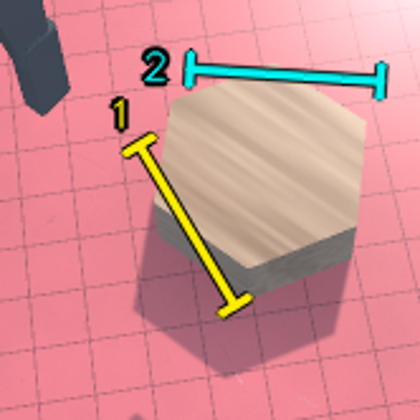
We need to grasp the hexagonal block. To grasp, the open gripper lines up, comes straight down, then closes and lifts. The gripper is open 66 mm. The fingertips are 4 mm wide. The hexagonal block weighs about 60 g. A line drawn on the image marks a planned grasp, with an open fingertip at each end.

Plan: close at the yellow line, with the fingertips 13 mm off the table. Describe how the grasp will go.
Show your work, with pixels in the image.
Open fingertips: [139, 145] and [235, 305]
Way in: clear.
The fingers overlap it by 15 mm from their tips.
They meet a corner or a slope.
That's too steep for friction to hold.
Answer: It slips out as the fingers close.
